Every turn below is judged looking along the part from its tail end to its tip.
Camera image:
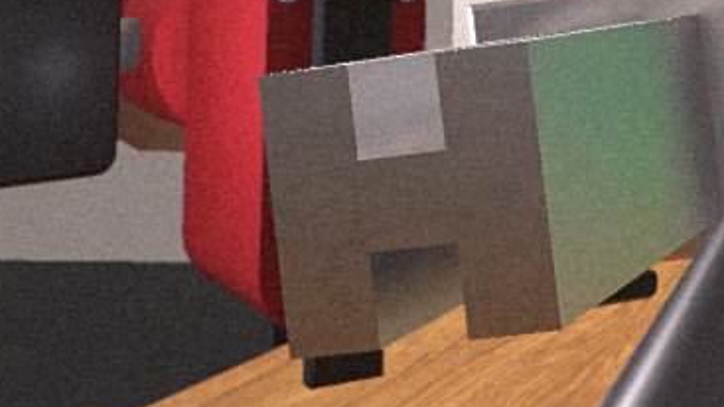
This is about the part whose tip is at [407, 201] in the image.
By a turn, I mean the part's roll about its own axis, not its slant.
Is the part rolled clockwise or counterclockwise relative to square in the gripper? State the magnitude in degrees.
Clockwise, 9 deg
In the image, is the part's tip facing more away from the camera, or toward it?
Toward
